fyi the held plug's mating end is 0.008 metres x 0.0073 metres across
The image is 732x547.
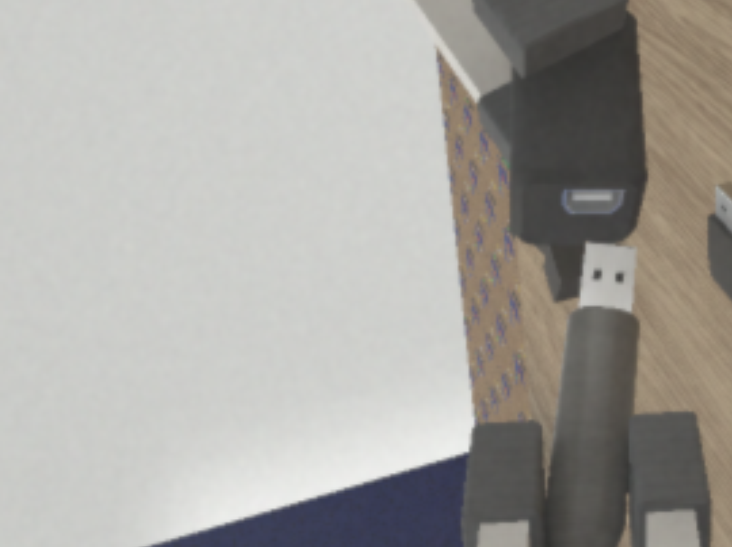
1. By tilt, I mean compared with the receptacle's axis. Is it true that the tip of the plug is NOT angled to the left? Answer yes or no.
yes
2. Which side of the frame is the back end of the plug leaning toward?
Left
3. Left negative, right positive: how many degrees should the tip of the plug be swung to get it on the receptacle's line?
-7°
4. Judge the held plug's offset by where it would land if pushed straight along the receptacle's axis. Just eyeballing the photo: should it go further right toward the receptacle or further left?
It should go further left.
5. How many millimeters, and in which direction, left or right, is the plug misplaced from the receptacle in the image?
2 mm, right
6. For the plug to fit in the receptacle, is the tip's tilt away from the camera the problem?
Yes
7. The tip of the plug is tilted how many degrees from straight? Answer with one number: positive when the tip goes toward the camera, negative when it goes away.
-7°
